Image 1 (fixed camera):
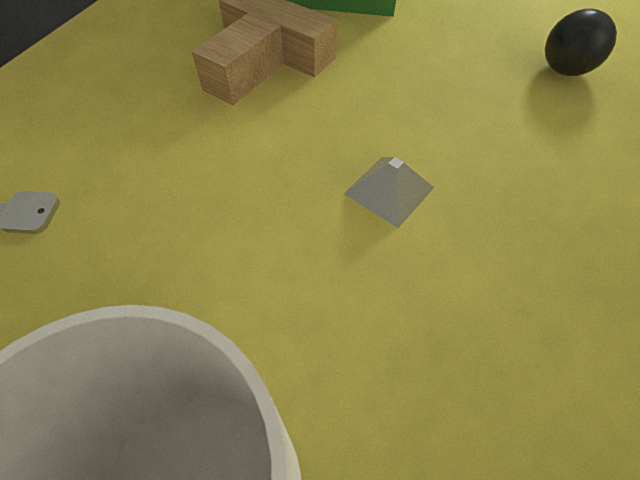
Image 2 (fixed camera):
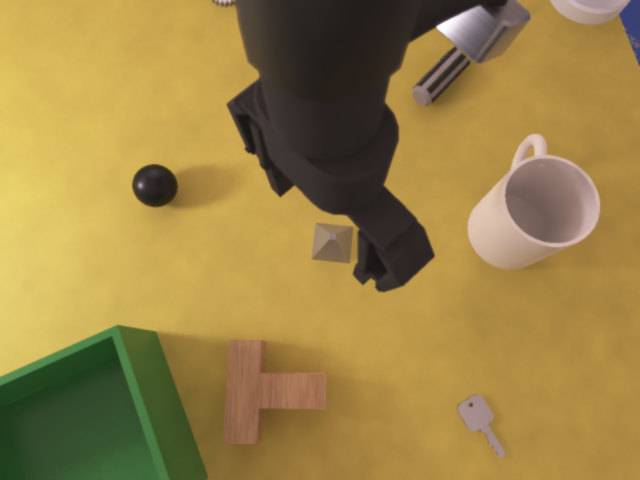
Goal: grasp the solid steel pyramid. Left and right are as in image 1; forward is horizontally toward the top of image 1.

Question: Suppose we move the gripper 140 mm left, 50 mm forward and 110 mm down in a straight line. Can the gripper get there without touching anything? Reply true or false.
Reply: false
